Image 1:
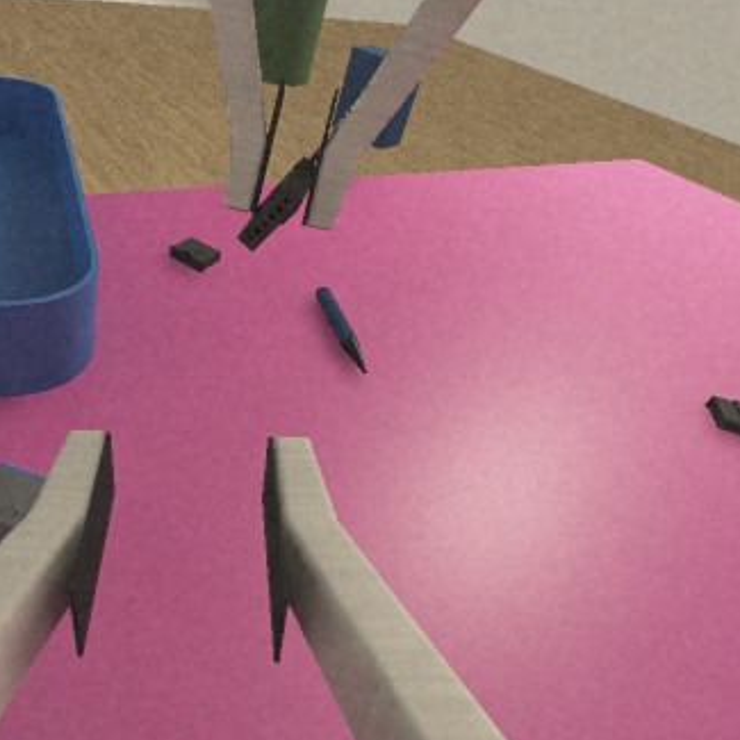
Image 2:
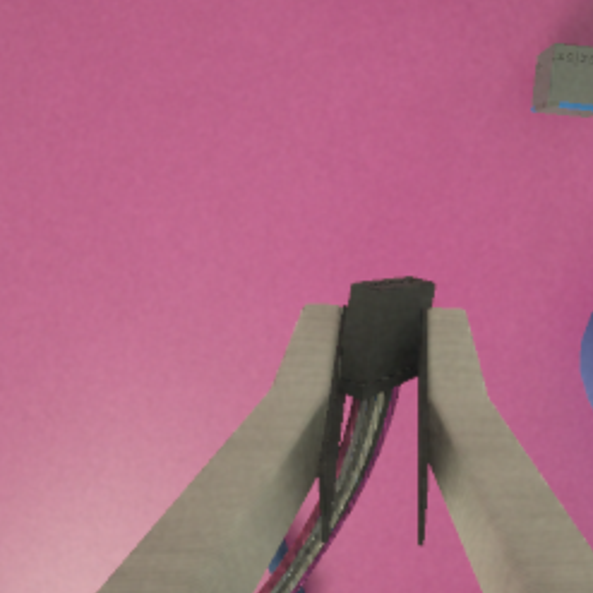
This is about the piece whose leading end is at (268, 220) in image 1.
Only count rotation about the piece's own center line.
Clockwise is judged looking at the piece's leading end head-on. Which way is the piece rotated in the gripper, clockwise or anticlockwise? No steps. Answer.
clockwise
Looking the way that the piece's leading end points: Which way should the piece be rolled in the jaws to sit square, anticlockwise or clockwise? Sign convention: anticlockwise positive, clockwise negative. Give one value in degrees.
-28
